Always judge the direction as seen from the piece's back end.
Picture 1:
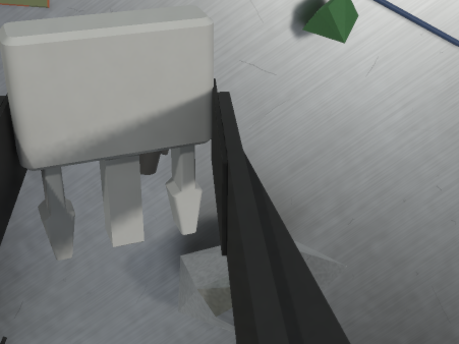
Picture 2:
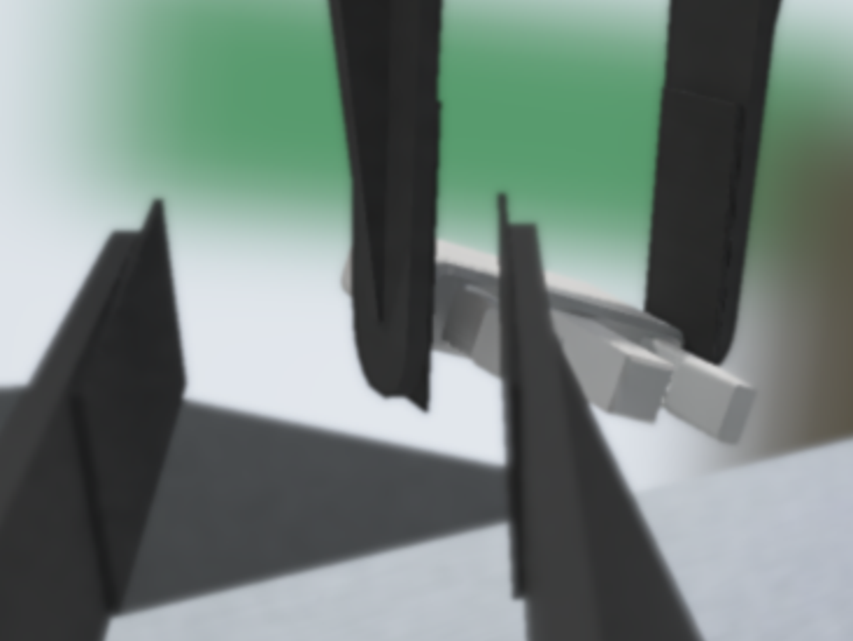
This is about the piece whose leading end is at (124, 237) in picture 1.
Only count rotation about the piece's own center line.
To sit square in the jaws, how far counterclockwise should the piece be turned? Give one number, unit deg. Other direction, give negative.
-17

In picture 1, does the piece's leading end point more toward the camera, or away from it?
away
